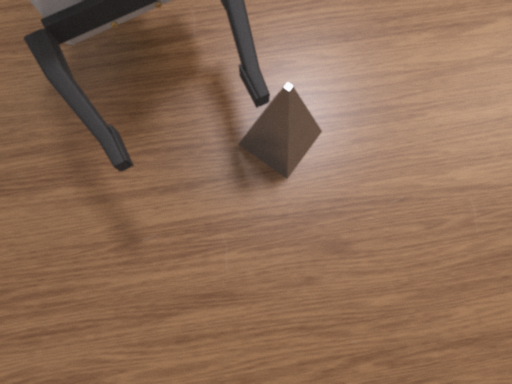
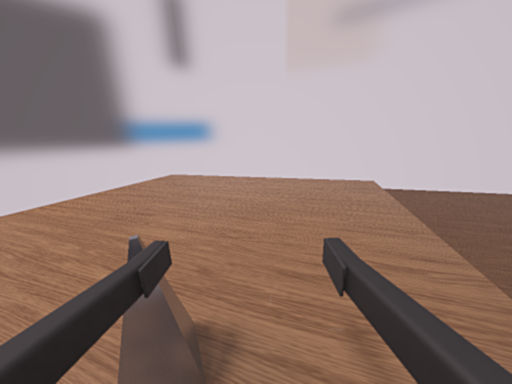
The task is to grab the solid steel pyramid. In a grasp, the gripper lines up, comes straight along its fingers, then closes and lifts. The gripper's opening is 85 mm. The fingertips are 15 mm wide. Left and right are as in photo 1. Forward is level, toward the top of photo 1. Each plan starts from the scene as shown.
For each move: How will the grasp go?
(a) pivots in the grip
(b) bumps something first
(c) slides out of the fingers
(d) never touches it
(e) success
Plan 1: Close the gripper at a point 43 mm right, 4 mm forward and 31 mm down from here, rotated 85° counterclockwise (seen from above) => d
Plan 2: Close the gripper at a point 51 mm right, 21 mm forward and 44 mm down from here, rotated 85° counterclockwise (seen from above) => c
